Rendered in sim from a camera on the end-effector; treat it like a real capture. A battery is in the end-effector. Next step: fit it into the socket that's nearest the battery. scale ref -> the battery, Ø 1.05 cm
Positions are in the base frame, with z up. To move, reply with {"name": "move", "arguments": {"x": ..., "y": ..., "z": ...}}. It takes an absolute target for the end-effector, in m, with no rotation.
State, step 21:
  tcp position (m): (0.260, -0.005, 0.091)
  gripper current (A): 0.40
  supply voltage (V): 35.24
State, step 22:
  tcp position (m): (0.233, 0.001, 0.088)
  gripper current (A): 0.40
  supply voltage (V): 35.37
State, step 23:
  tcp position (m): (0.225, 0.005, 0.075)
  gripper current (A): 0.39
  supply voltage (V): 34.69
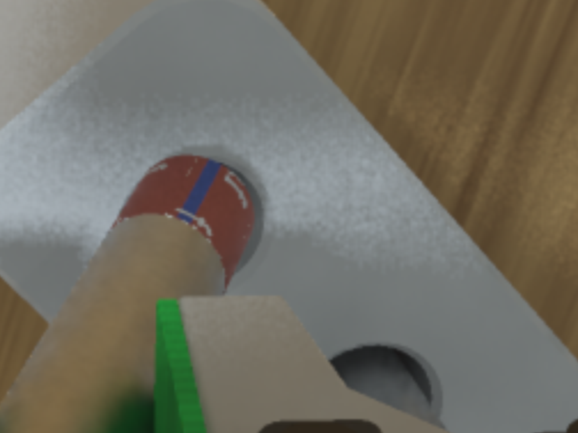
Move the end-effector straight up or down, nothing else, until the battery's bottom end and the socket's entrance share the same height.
{"name": "move", "arguments": {"x": 0.225, "y": 0.005, "z": 0.067}}
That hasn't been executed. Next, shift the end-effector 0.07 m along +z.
{"name": "move", "arguments": {"x": 0.225, "y": 0.005, "z": 0.145}}
